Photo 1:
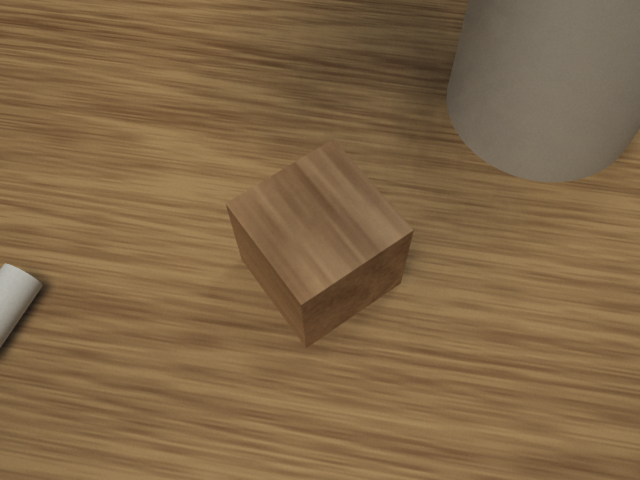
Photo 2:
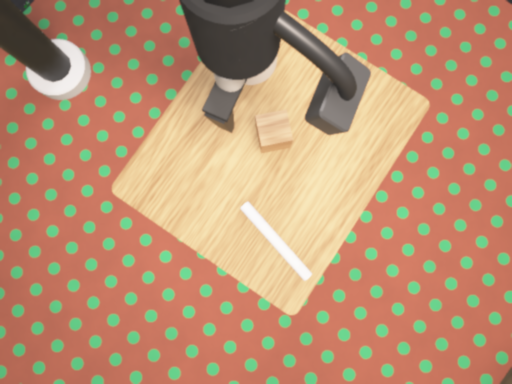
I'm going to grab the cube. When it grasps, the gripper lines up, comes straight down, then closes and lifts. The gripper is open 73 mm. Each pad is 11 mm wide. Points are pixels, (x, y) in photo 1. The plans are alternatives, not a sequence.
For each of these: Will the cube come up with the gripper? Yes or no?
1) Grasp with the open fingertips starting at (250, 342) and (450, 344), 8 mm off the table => No
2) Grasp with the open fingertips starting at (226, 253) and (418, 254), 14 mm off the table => Yes
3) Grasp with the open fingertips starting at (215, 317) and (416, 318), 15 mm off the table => No
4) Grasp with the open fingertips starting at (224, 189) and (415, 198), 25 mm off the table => No
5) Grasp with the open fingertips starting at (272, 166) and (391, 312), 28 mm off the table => Yes
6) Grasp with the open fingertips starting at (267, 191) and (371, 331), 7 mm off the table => Yes
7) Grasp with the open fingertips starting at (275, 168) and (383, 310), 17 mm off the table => Yes
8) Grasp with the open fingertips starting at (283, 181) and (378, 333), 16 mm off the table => Yes
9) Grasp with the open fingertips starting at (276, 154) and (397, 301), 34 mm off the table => Yes
